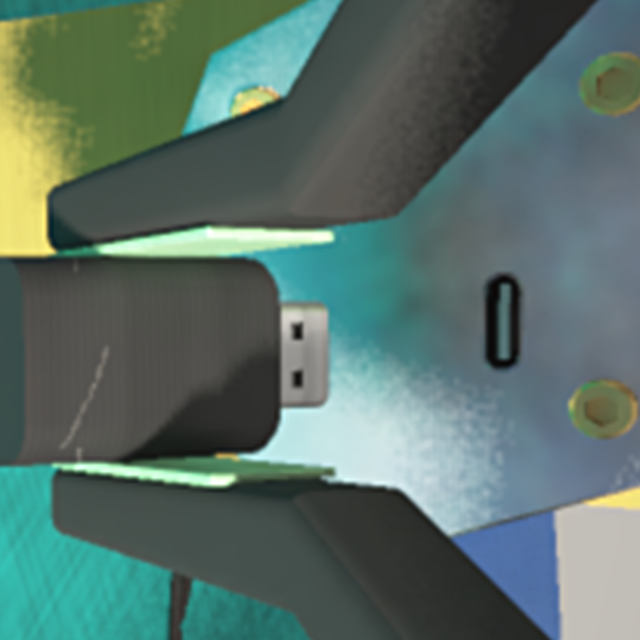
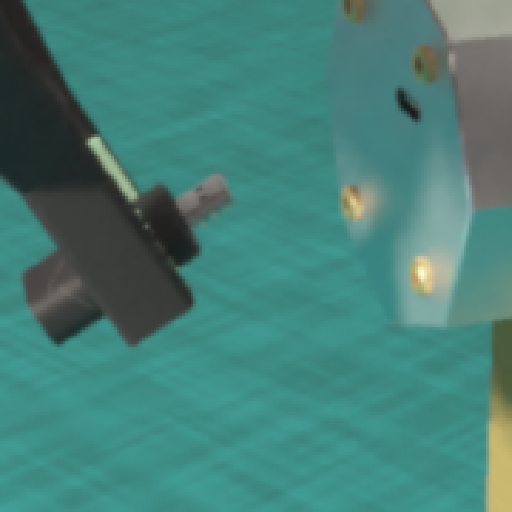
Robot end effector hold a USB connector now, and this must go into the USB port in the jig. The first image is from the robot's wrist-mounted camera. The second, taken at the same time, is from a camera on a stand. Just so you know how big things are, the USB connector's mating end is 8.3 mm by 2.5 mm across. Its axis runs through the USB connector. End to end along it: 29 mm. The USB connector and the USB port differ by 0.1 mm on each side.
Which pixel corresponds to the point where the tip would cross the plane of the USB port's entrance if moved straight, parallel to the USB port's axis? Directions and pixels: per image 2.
(406, 164)
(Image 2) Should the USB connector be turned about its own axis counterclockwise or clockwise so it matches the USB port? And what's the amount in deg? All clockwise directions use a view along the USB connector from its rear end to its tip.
clockwise, 5.0°
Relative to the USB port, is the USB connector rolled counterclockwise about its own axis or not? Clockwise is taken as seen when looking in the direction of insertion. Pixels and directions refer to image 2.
yes
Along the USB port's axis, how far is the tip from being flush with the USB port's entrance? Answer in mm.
25.1 mm
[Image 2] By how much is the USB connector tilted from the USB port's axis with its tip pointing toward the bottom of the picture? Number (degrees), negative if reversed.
-26.1
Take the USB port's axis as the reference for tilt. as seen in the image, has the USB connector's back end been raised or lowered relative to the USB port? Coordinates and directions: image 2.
it's been lowered.
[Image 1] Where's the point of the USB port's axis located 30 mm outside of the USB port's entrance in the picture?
(421, 372)
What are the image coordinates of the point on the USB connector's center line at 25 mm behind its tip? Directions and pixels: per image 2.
(64, 293)
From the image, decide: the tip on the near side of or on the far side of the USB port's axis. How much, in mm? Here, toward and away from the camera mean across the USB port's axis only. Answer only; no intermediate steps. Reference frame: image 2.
far side, 3.5 mm
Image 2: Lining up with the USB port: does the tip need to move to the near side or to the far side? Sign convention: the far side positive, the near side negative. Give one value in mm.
-3.5
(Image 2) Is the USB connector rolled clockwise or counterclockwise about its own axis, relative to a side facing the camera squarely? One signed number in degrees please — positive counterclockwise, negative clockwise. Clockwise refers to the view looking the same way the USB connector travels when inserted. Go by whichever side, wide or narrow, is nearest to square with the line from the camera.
-20.6
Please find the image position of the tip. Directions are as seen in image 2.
(227, 187)
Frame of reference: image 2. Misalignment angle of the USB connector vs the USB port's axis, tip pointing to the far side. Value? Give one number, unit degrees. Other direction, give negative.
-17.4
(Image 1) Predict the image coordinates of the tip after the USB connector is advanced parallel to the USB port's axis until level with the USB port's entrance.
(400, 317)
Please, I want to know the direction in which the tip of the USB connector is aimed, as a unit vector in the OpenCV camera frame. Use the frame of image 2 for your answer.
[0.84, -0.54, 0.09]
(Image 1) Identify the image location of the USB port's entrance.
(502, 322)
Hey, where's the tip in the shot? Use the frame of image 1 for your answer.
(319, 354)
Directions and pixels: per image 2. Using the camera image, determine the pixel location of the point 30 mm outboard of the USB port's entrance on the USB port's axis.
(191, 130)
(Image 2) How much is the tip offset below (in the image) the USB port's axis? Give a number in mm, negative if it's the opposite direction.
7.8
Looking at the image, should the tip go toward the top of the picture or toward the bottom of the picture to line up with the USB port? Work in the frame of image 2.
up
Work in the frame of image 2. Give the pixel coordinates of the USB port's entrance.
(408, 105)
